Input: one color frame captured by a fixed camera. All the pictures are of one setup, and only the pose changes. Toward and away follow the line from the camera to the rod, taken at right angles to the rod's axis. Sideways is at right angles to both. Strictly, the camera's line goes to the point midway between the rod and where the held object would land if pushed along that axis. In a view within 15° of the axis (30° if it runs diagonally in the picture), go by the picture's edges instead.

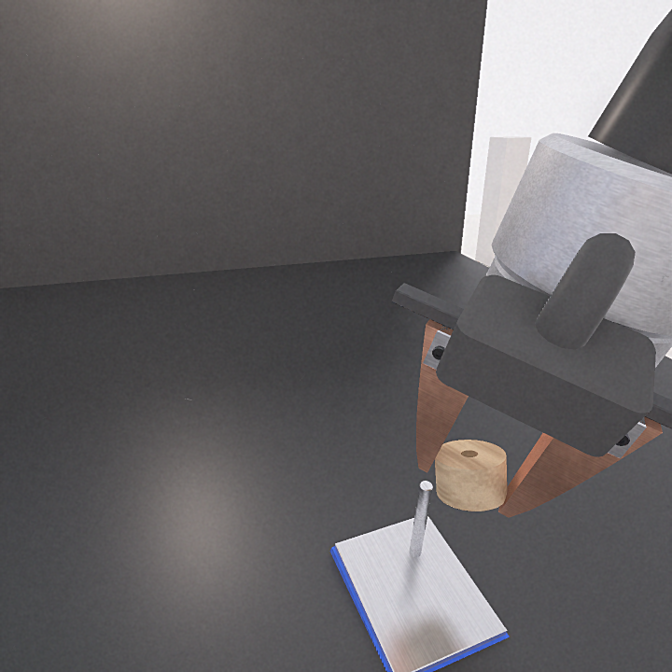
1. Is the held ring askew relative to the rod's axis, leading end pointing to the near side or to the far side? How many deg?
near side, 16°
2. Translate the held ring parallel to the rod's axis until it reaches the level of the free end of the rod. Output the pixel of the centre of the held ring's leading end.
(467, 510)

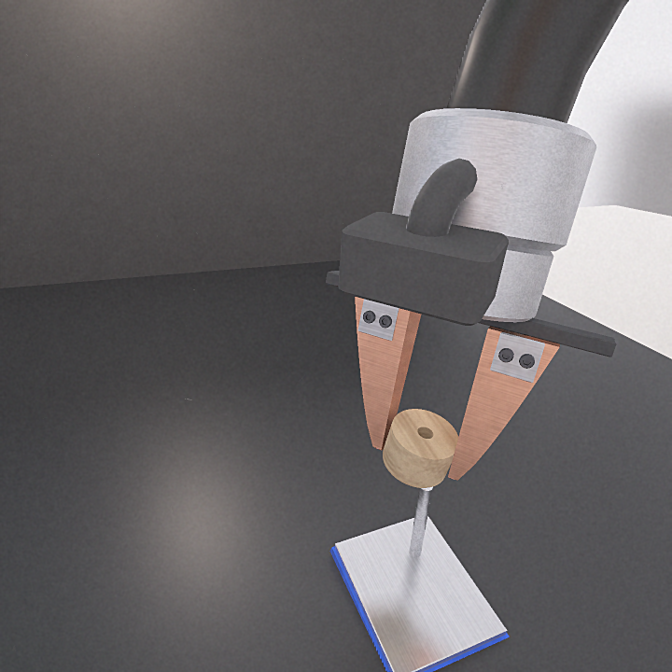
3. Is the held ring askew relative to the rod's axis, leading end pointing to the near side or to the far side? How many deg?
far side, 2°
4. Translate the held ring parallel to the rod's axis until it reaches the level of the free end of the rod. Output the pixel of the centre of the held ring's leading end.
(410, 488)
